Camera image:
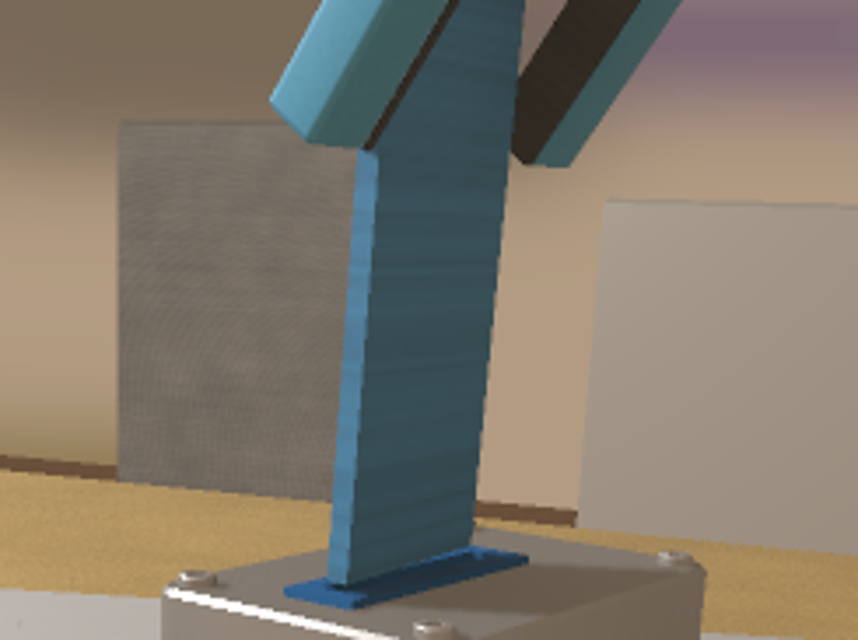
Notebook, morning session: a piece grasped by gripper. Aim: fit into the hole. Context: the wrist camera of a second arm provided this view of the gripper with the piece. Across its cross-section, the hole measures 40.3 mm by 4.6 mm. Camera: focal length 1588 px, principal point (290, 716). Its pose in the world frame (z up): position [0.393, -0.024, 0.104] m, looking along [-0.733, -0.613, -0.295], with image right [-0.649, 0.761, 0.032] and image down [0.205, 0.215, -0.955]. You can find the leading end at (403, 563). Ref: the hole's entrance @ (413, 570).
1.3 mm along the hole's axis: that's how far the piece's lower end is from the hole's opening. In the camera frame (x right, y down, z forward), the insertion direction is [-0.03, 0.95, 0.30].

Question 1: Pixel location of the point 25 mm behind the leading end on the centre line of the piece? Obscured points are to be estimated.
(417, 398)
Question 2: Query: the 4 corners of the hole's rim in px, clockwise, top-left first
(321, 587), (472, 551), (496, 555), (346, 592)
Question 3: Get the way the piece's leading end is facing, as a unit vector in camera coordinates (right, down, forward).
[-0.06, 0.95, 0.32]
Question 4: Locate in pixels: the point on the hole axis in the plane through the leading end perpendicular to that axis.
(414, 562)
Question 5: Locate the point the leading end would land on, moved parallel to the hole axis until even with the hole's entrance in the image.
(402, 571)
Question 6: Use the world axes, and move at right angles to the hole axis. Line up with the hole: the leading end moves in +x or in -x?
-x
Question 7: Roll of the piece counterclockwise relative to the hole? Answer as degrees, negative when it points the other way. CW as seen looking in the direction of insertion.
6.1
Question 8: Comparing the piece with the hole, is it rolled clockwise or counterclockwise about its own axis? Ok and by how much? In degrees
6.1 degrees counterclockwise
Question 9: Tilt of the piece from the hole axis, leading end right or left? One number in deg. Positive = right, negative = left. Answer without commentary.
-1.9
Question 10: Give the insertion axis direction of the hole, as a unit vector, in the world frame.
[0.00, 0.00, -1.00]
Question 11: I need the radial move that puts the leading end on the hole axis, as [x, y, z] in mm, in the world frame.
[-1.9, 0.7, 0.0]
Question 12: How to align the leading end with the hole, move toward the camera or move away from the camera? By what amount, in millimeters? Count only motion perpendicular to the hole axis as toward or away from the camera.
Hard to tell from this view: somewhere between 8.0 mm toward and 3.0 mm away. I'd look again from closer, or from another side.
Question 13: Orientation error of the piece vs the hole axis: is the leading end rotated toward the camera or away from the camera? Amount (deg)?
1.1 degrees away
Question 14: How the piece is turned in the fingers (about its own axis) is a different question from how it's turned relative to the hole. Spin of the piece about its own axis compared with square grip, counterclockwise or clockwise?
counterclockwise
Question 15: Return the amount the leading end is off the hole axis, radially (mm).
2.0
